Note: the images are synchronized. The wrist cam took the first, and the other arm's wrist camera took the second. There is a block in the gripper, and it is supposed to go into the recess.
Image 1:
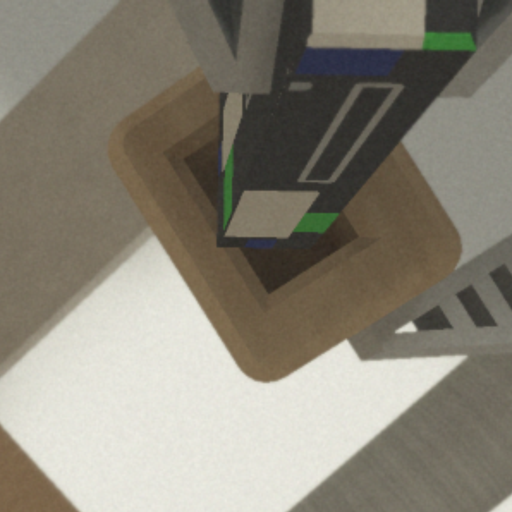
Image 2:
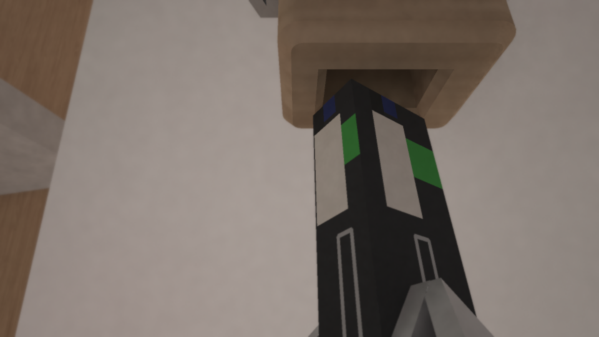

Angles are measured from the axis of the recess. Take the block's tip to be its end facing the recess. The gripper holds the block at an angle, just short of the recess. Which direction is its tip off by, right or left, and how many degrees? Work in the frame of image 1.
Left, 8 degrees

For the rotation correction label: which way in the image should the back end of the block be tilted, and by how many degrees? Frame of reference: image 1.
Left, 8°

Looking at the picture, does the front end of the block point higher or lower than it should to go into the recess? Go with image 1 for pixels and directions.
lower

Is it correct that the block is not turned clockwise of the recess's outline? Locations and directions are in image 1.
No

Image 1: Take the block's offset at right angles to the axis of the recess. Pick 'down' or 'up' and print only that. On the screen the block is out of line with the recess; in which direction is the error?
up

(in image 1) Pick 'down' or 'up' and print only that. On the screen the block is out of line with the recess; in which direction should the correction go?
down

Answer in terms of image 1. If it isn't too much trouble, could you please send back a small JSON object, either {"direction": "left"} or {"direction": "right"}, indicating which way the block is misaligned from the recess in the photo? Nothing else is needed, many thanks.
{"direction": "left"}
